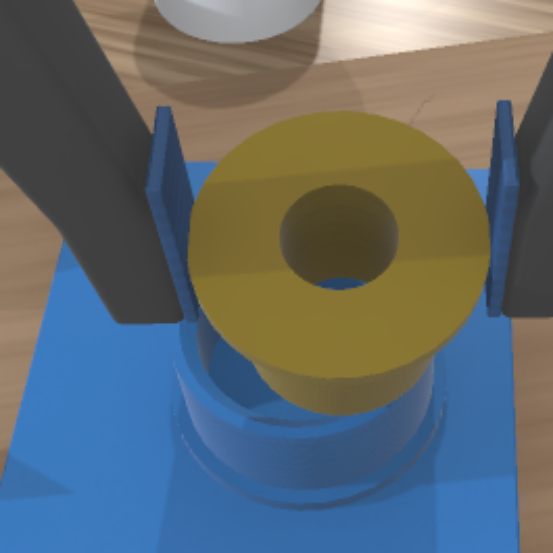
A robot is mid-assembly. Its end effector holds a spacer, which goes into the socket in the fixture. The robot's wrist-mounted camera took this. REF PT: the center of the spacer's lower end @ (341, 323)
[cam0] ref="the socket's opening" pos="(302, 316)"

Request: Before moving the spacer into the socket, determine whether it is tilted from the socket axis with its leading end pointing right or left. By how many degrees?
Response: left, 1 degree

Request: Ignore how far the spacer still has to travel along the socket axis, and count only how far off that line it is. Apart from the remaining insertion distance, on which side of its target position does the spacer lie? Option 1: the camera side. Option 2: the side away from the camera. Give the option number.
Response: 1

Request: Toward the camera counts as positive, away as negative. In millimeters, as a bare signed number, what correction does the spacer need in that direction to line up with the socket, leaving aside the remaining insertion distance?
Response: -6.4

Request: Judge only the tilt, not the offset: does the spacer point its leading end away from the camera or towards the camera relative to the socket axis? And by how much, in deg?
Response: away, 8 degrees

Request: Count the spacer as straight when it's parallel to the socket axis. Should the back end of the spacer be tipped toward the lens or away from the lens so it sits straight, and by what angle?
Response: Away from the lens, 8°
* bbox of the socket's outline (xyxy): [194, 230, 410, 412]
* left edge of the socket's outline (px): (194, 326)
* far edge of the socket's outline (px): (296, 230)
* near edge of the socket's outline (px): (310, 412)
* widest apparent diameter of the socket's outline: 216 px
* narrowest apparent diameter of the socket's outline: 181 px
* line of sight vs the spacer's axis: 24 degrees
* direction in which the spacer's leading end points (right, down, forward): [-0.02, 0.48, 0.88]
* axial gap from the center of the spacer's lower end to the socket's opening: 7.5 mm
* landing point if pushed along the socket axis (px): (343, 354)
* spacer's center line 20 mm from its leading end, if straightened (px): (335, 228)
